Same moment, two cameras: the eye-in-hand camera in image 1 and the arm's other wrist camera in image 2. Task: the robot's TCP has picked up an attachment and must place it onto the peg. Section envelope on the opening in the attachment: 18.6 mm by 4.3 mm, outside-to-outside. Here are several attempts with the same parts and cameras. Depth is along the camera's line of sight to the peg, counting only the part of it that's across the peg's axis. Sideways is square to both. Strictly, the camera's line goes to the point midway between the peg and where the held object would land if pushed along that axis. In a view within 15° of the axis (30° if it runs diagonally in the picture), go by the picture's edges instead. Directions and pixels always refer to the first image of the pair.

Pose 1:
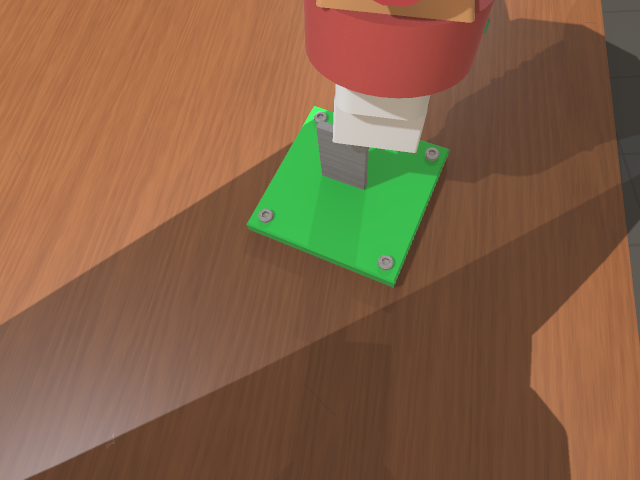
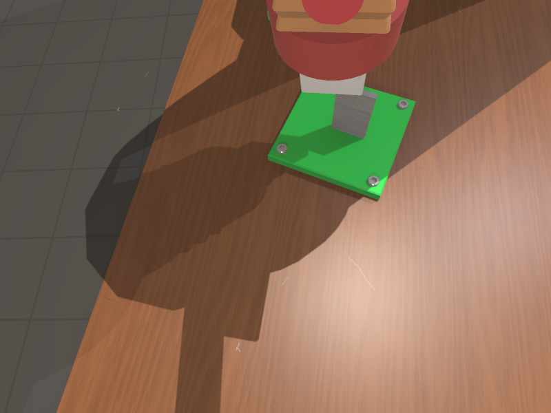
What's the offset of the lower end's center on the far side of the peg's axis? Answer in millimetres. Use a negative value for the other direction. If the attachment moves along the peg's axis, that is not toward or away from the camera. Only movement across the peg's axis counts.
-3.0
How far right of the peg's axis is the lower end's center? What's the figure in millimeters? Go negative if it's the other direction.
10.5
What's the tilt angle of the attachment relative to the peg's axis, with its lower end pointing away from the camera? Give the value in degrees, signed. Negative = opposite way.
-9
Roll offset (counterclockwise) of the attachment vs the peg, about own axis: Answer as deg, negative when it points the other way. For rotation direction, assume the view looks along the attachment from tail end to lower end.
15
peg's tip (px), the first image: (342, 131)

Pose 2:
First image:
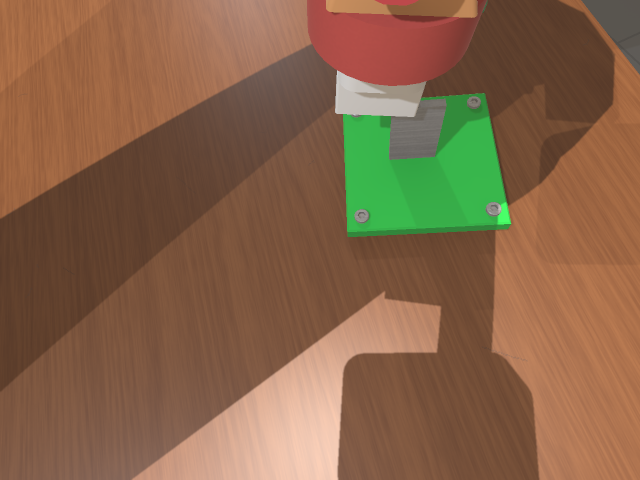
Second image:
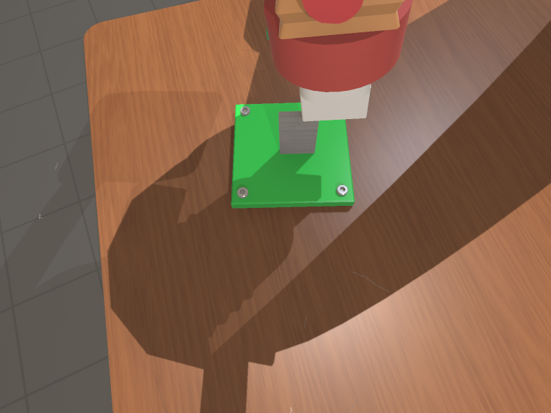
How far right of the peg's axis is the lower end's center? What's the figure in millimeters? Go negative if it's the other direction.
-14.1
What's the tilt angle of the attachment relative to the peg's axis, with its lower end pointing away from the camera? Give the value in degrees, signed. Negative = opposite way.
2
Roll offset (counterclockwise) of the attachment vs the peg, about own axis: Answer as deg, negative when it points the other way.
-3
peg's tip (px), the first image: (419, 104)

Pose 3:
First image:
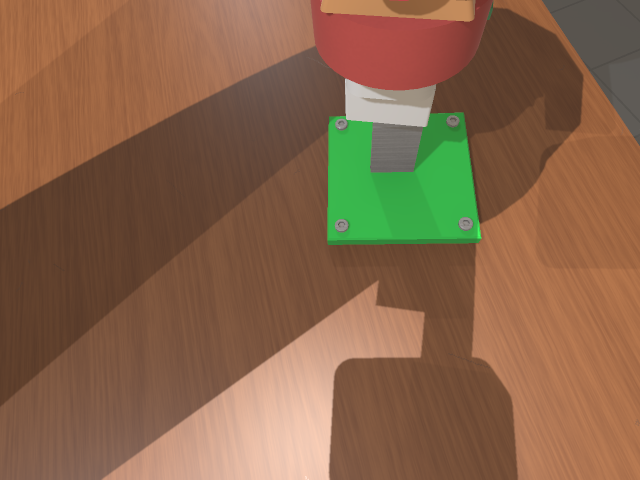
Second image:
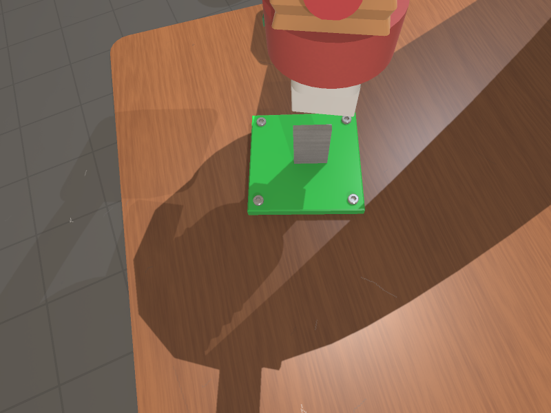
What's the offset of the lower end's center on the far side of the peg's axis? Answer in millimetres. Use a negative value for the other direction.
-4.1
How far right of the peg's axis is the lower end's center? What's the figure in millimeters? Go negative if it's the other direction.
-3.9
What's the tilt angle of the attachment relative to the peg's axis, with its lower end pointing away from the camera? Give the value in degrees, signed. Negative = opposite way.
0
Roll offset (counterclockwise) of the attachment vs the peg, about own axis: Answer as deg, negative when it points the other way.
-9
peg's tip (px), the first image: (397, 123)

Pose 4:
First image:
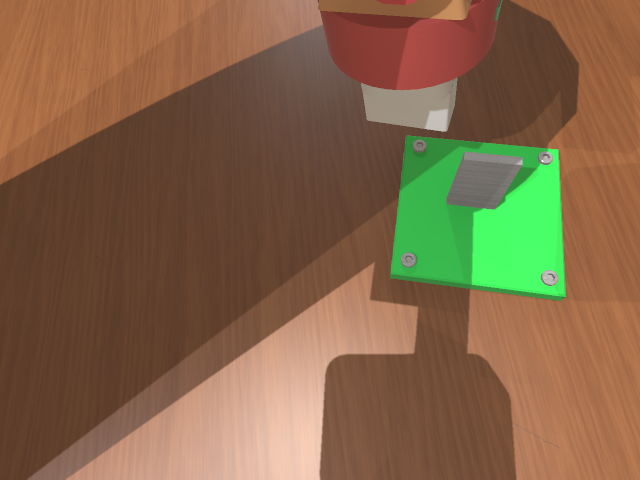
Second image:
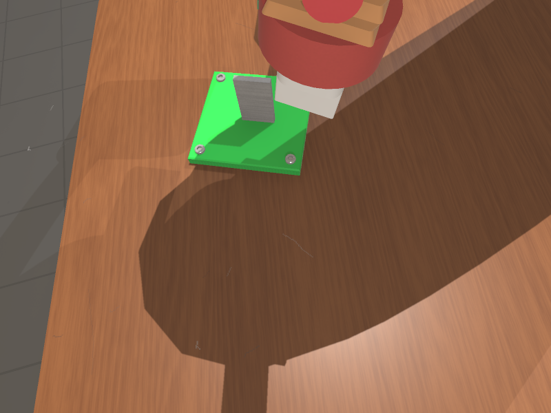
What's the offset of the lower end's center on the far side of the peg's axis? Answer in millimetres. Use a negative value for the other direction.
6.4
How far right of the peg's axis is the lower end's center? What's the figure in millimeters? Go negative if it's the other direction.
-28.3
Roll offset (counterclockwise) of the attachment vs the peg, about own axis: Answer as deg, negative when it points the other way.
-10
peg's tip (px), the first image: (493, 158)

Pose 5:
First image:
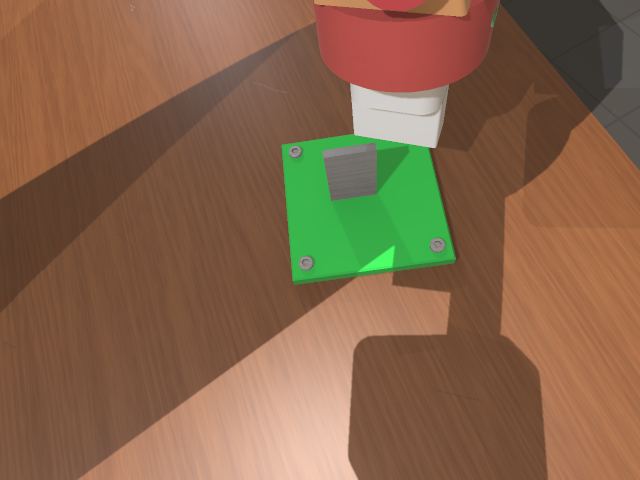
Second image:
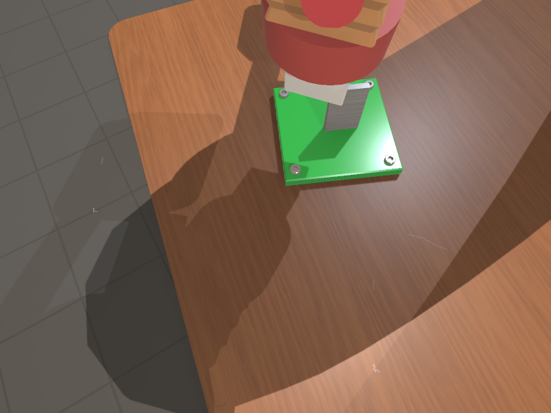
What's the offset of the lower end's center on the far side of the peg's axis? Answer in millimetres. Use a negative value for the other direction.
4.4
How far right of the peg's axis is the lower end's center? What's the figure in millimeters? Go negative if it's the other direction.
15.3
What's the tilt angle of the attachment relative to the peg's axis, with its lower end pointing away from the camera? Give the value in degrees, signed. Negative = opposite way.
-9
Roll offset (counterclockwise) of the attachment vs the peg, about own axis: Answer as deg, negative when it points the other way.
-24
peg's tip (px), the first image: (349, 150)
